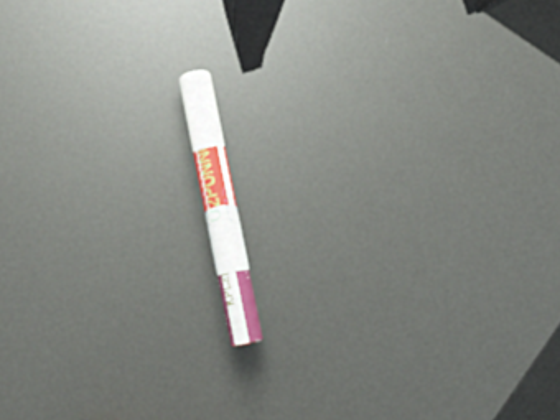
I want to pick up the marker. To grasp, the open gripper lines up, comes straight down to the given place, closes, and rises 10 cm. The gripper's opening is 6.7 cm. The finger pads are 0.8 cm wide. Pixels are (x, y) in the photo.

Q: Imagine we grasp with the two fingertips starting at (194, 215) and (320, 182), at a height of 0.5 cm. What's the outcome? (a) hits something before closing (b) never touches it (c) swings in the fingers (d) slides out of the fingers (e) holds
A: e
